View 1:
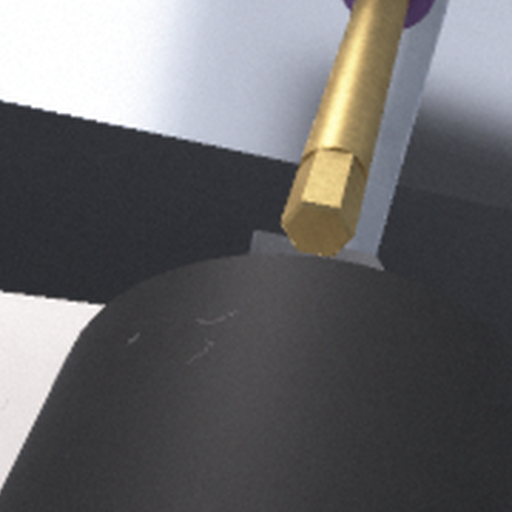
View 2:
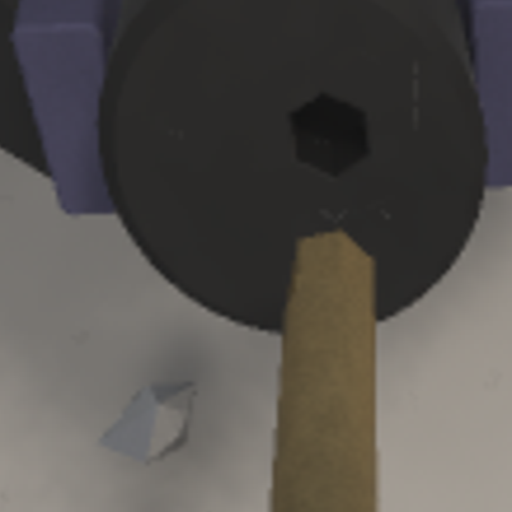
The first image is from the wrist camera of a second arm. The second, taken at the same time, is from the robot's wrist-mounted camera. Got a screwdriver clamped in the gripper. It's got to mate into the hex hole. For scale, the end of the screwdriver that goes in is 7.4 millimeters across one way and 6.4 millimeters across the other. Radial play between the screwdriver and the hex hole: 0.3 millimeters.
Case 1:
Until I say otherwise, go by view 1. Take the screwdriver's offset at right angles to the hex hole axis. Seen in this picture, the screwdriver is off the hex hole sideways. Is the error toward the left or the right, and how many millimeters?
Toward the right, 0.8 mm
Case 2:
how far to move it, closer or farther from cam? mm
closer, 1.4 mm
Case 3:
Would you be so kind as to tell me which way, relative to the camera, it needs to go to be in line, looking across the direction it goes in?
Toward the camera
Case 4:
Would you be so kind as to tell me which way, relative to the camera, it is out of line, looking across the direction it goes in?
Away from the camera
